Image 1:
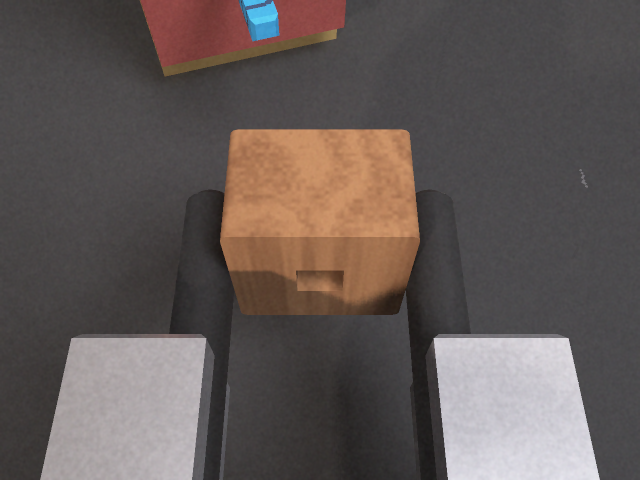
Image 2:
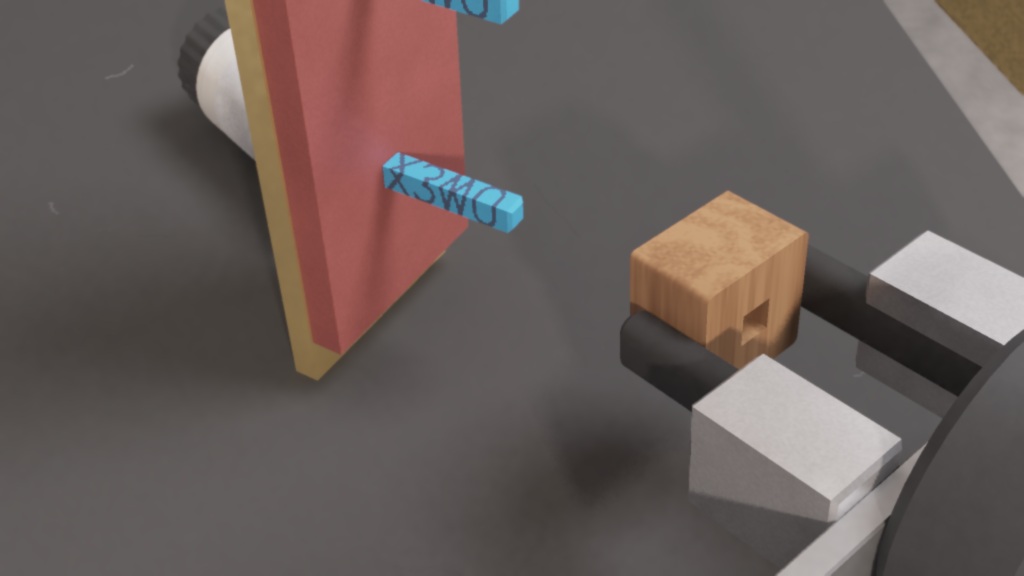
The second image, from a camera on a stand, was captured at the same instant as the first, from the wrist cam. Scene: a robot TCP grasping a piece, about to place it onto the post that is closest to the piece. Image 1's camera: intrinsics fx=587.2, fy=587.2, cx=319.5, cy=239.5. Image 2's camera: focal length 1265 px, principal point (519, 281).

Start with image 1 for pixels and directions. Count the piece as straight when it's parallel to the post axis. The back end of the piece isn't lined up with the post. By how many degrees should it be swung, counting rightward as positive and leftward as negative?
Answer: +16°
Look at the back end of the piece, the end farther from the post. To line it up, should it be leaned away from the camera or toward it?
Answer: Away
